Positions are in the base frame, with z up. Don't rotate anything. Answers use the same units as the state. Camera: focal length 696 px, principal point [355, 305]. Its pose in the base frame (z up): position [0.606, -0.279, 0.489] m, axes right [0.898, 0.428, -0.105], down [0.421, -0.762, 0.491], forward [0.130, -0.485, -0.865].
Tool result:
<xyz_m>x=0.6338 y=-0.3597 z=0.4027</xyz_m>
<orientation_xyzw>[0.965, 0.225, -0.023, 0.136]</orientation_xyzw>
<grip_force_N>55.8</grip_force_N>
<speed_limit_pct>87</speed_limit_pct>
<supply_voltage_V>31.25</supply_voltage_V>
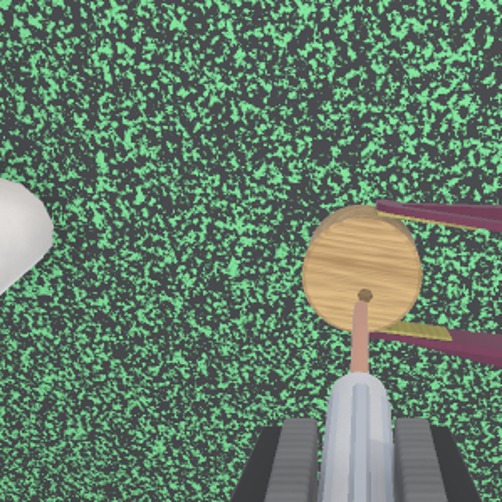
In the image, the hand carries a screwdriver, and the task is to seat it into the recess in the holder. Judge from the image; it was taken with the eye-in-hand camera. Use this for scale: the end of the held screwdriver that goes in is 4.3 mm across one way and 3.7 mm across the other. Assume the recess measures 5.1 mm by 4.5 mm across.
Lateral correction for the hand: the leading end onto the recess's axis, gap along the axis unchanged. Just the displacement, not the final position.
x=0.0014 y=0.0001 z=0.0000
